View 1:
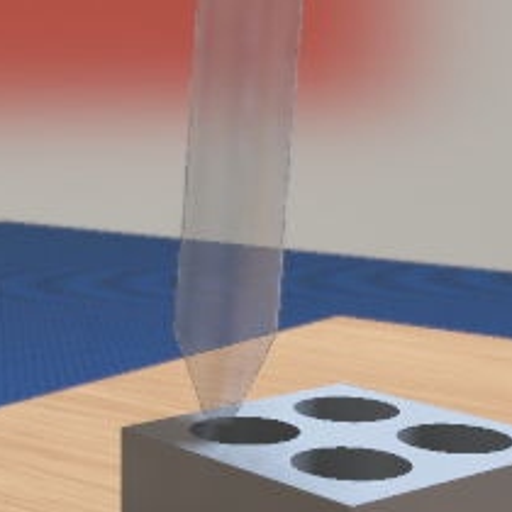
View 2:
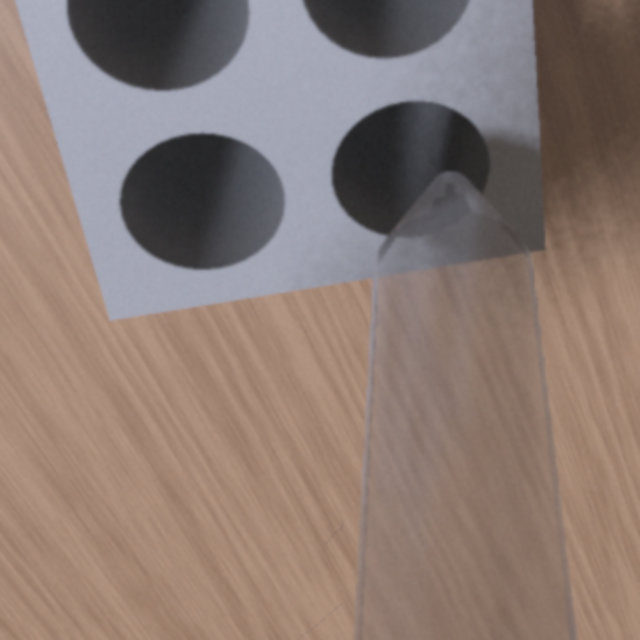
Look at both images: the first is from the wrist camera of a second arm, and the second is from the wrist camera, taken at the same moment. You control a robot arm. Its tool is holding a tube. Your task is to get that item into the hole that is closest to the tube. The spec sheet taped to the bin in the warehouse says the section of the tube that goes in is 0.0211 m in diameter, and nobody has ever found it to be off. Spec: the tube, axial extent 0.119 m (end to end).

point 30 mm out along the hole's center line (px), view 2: [441, 297]
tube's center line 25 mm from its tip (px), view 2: [454, 305]
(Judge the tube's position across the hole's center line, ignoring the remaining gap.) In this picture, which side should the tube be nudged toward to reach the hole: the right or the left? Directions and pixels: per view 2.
It should be nudged toward the left.
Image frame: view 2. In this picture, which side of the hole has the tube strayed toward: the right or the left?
It has strayed toward the right.
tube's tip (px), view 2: [450, 186]
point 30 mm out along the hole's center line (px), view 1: [247, 289]
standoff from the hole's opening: 1.9 mm
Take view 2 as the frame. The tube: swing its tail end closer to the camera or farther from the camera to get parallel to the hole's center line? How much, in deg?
3 degrees closer
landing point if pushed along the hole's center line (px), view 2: [448, 179]
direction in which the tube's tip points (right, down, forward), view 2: [-0.01, -0.56, 0.83]
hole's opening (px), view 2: [411, 171]
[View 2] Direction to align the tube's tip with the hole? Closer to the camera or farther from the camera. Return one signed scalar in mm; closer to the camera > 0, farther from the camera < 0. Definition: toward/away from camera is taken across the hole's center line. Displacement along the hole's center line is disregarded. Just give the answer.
2.9
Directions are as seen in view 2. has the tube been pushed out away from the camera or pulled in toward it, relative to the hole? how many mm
pushed out away from the camera, 2.9 mm
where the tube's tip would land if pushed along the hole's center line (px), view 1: [218, 432]
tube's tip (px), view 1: [218, 423]
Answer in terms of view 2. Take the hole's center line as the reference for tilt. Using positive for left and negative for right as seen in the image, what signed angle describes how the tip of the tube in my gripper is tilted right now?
-9°
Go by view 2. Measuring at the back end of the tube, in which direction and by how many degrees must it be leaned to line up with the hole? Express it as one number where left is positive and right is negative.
-9°
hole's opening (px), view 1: [244, 430]
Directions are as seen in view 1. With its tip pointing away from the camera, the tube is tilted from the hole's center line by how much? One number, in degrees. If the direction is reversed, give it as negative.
-9
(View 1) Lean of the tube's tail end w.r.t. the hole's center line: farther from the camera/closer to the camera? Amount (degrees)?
9 degrees farther
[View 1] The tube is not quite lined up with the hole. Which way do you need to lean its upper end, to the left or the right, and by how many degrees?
To the left, 3°
